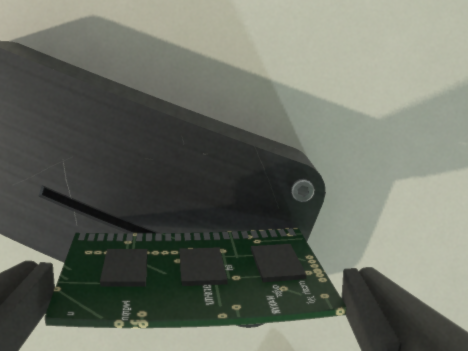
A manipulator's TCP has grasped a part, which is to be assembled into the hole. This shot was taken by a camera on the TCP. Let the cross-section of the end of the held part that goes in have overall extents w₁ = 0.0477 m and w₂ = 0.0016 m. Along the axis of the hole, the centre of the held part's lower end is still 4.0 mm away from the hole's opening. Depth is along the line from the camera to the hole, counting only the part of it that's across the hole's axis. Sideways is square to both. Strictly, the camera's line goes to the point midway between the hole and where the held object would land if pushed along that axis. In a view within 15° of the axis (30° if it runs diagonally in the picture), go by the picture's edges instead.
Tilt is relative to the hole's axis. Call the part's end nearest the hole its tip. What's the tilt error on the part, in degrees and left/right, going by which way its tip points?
8.2° left
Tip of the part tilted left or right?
Left
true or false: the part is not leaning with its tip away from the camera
true
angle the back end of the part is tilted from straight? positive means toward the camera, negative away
-2.5°
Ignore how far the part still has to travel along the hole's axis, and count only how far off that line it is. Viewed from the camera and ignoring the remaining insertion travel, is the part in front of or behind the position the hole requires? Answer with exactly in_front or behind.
in_front
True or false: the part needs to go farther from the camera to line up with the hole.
True
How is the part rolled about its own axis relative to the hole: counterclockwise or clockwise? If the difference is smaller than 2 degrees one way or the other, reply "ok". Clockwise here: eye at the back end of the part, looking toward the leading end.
counterclockwise
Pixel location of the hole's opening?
(140, 232)
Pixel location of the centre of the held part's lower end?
(187, 235)
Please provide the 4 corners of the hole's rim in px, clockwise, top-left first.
(43, 187), (243, 264), (240, 271), (41, 195)
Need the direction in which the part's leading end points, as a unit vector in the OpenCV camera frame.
[-0.12, -0.08, 0.99]
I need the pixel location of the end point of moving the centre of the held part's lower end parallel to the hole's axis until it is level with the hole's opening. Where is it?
(189, 229)
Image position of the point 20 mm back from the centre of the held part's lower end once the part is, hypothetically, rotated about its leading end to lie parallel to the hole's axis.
(179, 272)
